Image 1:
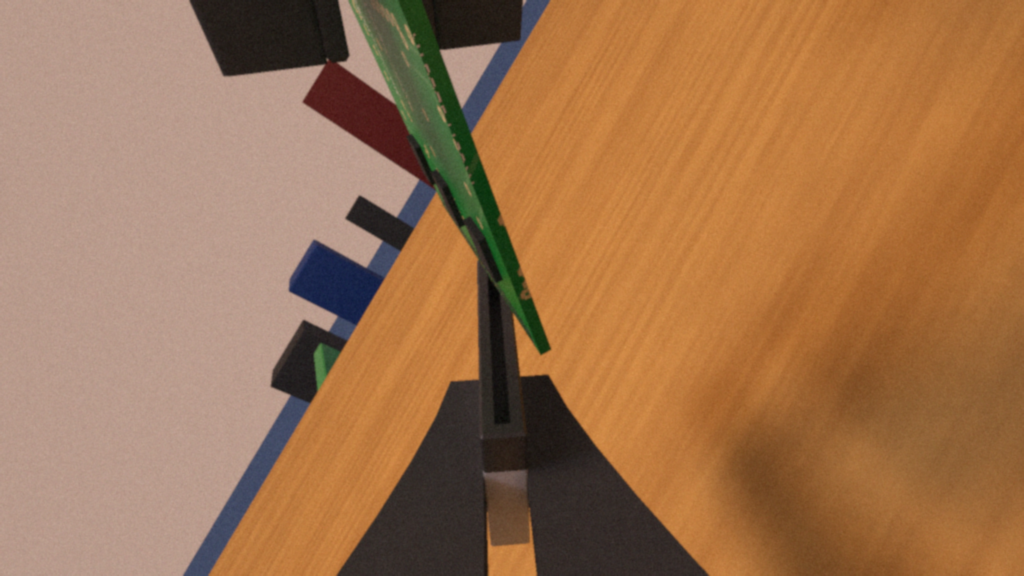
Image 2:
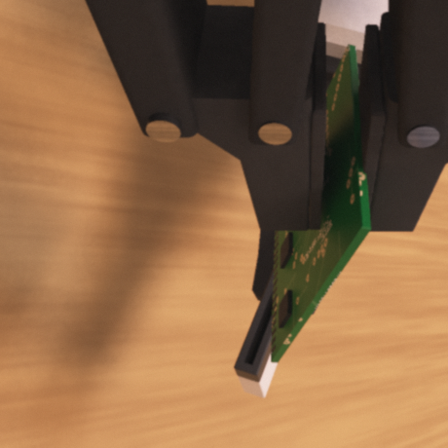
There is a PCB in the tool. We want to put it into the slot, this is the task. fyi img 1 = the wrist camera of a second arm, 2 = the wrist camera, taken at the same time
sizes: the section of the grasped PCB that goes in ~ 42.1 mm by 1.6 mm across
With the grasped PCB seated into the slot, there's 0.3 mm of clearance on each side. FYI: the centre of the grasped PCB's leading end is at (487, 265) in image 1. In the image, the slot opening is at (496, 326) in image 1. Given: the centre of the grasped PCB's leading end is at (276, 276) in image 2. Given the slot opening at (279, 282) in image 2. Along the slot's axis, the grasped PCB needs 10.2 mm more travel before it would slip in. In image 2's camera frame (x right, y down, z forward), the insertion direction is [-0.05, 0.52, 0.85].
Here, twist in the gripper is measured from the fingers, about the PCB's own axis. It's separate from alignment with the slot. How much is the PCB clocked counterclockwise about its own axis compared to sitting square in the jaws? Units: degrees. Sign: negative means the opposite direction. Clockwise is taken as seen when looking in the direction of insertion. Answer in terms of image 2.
1
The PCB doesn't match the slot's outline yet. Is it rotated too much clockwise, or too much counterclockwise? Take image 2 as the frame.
It's rotated too much counterclockwise.
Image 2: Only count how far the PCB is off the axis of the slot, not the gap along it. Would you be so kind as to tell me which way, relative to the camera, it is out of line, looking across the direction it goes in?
Toward the camera
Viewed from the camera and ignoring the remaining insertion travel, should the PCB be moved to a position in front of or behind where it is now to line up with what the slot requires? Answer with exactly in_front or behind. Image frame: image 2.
behind
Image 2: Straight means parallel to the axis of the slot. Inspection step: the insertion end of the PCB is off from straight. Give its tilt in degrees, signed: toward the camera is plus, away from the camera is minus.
3°
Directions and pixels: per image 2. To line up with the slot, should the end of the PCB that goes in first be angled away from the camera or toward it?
away
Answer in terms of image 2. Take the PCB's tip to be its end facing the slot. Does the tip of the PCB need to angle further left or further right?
Further right
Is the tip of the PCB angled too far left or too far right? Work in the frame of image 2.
Too far left
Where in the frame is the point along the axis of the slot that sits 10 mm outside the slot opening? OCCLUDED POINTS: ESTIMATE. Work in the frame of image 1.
(492, 274)
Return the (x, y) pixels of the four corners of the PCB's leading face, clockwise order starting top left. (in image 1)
(444, 207), (451, 203), (551, 349), (540, 355)
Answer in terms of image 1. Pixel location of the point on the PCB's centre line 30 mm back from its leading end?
(410, 87)
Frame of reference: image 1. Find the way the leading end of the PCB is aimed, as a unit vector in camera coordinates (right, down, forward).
[0.27, 0.68, 0.68]
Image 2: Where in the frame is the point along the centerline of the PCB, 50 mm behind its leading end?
(349, 142)
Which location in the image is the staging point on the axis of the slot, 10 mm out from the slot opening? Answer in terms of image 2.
(277, 266)
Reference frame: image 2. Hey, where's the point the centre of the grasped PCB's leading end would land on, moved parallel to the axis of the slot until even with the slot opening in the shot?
(278, 292)
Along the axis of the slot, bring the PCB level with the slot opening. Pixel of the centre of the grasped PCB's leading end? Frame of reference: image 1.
(491, 317)
